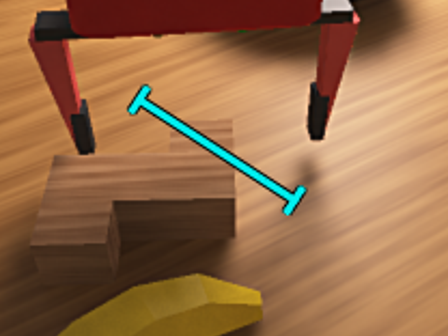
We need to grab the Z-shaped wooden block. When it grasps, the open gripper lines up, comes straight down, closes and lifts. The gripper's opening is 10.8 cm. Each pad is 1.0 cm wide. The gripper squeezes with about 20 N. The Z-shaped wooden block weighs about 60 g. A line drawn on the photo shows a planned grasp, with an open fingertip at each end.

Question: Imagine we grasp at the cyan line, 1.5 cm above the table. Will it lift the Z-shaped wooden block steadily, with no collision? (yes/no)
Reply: no
